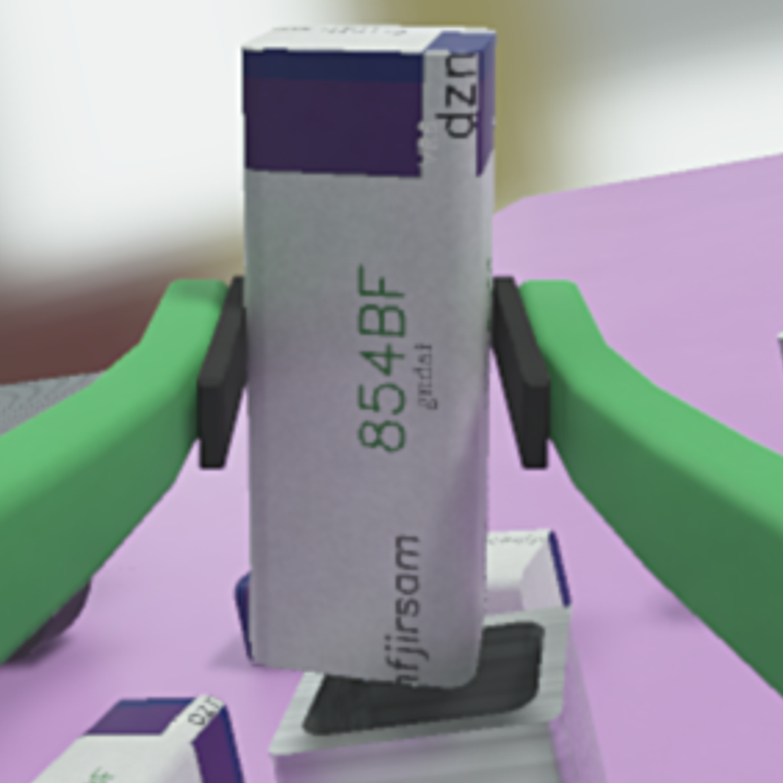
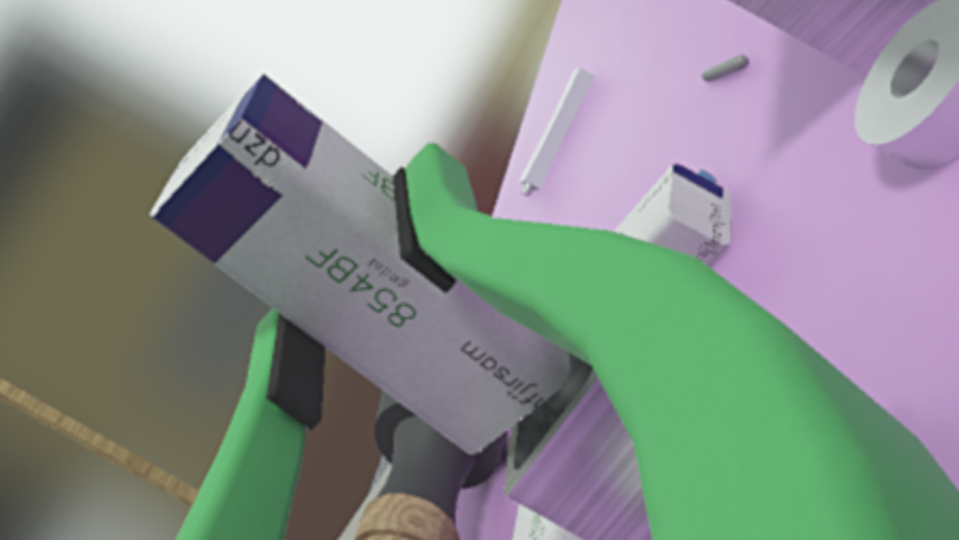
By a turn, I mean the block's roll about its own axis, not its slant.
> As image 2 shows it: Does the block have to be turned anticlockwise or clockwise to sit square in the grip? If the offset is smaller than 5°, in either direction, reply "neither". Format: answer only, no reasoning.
Anticlockwise
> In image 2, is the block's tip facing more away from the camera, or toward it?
Away
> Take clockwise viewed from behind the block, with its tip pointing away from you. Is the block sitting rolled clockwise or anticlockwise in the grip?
Clockwise
